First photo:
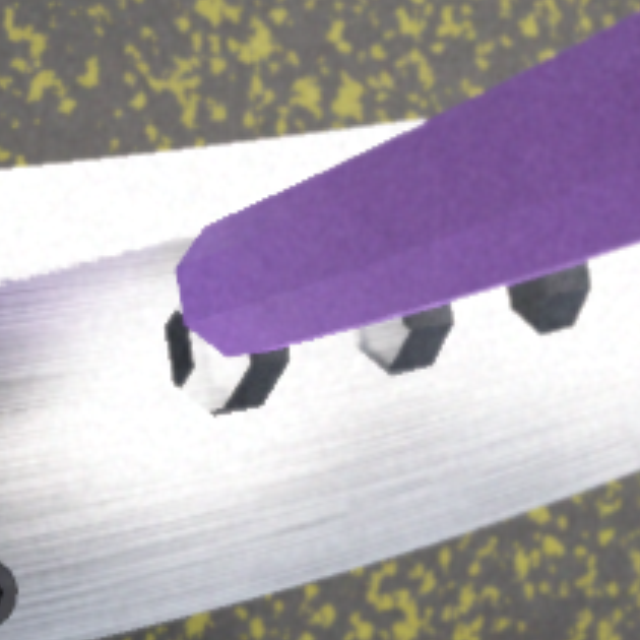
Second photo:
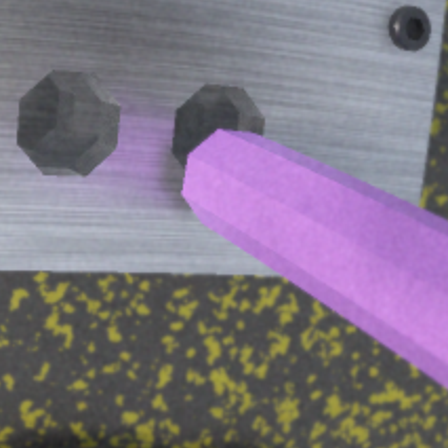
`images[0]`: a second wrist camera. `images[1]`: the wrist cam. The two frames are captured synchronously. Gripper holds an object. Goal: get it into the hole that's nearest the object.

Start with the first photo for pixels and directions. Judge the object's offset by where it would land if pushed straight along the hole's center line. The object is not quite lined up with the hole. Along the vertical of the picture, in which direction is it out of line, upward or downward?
Upward
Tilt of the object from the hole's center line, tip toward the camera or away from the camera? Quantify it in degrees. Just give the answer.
away, 3.0 degrees
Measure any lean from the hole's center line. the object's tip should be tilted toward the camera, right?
yes
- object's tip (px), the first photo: (240, 288)
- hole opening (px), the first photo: (228, 344)
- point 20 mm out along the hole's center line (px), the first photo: (377, 327)
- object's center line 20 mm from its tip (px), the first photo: (377, 238)
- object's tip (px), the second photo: (227, 178)
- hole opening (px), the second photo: (219, 135)
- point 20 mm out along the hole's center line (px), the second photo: (311, 163)
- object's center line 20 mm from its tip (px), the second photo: (329, 233)
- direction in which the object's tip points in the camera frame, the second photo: [-0.31, -0.41, 0.86]
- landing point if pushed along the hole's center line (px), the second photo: (215, 173)
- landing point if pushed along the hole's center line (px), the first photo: (220, 291)
